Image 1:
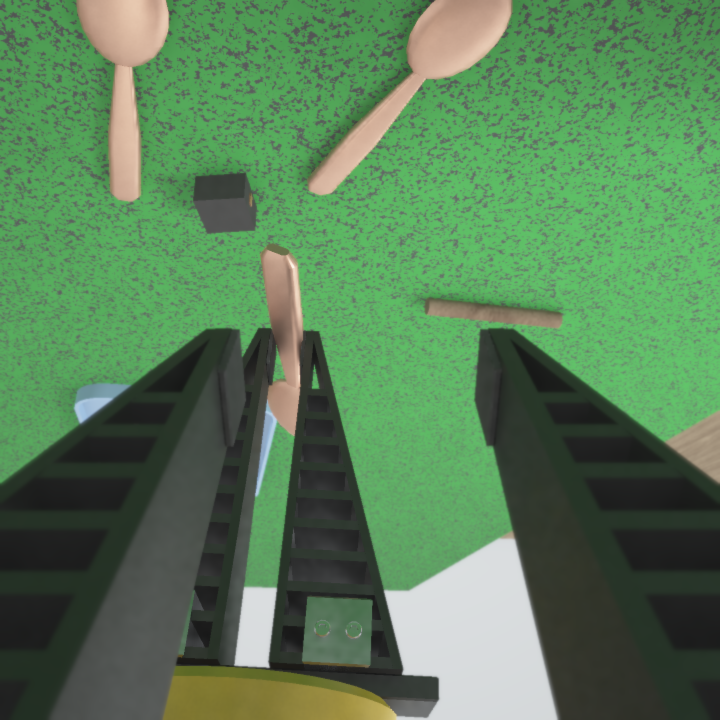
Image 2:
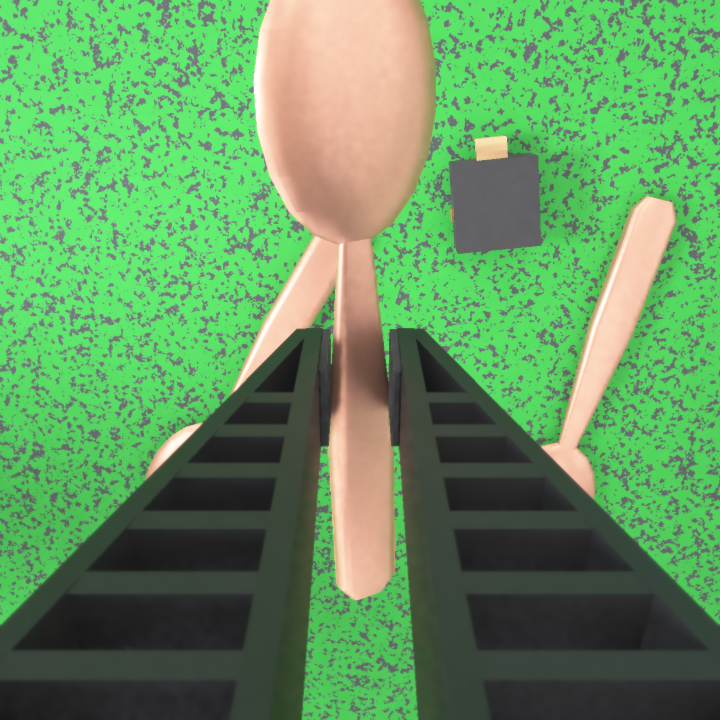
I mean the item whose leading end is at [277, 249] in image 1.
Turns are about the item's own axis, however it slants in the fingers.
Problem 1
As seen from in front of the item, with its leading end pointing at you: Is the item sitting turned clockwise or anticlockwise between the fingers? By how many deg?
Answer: Clockwise, 24°
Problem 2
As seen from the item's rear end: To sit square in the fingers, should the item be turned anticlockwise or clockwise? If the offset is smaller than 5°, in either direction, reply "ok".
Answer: Clockwise
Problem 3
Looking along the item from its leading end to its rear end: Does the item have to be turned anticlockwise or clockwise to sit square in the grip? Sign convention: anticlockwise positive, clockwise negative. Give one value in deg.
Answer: 24
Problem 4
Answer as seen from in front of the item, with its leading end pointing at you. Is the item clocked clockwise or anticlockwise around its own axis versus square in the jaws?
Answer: Clockwise
